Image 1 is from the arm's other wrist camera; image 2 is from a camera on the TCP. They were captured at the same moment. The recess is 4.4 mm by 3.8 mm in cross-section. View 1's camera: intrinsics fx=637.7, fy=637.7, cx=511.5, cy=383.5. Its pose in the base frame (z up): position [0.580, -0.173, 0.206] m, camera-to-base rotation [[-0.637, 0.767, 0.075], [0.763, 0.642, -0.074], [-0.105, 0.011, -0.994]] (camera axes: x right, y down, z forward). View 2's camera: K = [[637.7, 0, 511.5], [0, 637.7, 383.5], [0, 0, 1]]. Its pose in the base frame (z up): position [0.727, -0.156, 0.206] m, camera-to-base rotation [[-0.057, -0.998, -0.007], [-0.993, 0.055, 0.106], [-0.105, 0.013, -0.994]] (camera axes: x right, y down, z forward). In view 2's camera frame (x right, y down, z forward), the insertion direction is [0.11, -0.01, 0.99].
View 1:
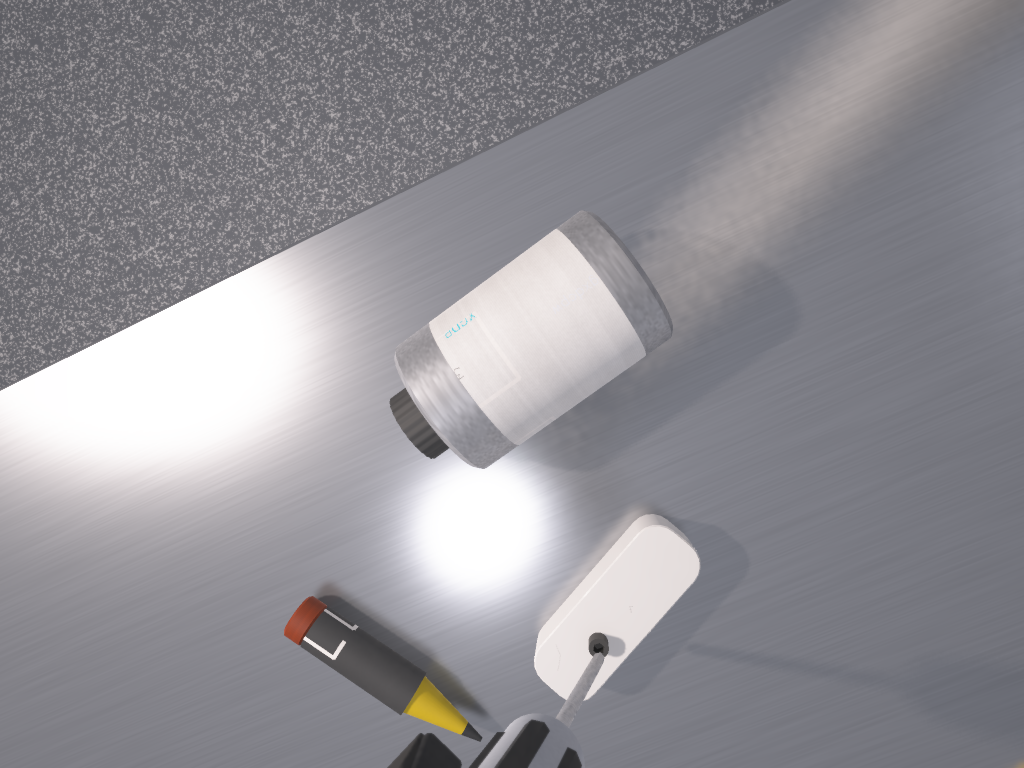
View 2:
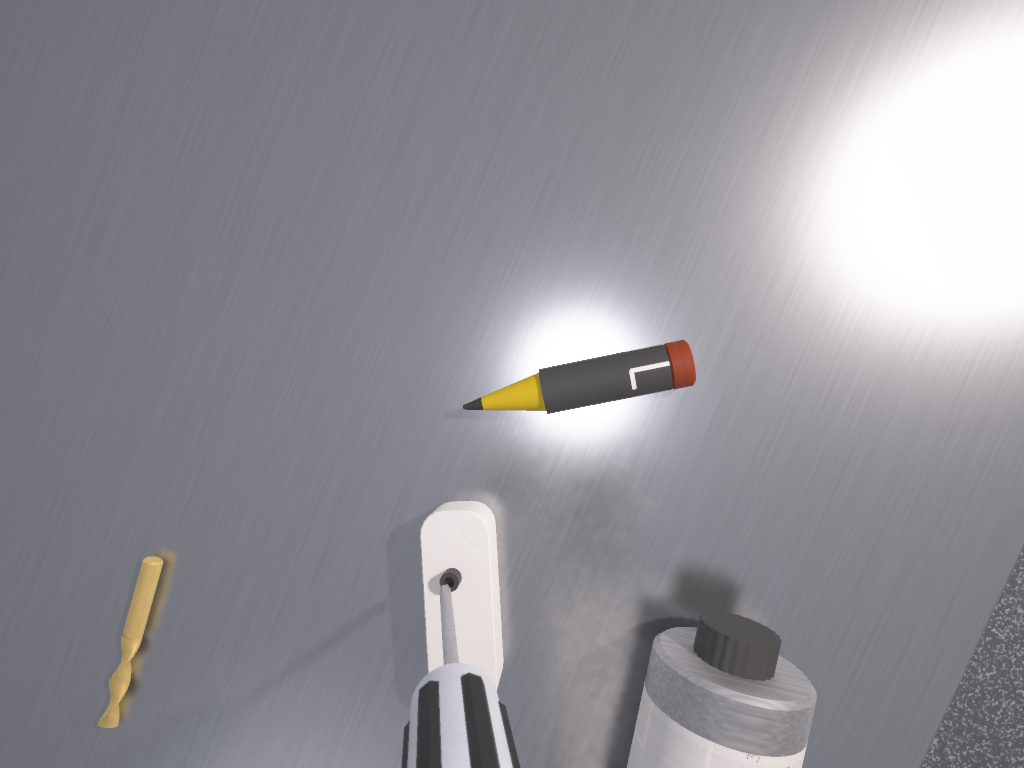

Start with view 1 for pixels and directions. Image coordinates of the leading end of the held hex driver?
[599, 657]

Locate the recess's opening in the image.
[598, 648]

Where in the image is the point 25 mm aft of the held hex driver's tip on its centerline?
[587, 679]

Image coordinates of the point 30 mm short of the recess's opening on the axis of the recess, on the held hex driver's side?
[601, 688]

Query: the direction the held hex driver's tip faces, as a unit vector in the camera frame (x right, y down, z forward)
[0.28, 0.14, 0.95]

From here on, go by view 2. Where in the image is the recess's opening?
[449, 582]

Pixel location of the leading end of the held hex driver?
[445, 589]

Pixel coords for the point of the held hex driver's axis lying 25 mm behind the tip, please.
[447, 613]

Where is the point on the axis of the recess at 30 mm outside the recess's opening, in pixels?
[430, 611]

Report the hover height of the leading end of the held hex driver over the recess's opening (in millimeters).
8

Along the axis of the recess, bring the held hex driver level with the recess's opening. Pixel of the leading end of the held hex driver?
[449, 582]

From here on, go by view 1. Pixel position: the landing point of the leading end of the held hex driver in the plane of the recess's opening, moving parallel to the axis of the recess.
[598, 648]

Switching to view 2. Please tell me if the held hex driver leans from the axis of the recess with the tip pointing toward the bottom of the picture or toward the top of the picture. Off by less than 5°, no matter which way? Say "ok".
ok

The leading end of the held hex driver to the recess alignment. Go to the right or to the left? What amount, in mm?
0 mm

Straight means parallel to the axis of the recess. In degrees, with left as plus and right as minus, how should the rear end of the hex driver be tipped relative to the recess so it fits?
+14°

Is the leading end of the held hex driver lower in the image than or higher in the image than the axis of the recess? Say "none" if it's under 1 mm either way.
none

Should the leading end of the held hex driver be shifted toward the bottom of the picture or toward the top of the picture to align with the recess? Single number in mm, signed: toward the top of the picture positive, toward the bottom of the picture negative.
0

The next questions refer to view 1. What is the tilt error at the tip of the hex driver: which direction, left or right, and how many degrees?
Right, 10°

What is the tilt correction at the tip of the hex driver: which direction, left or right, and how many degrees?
Left, 10°

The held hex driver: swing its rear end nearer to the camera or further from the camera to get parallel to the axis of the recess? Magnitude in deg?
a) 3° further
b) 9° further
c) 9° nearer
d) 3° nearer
b

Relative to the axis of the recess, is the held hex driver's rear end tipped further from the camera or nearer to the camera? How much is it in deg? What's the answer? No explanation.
9° nearer
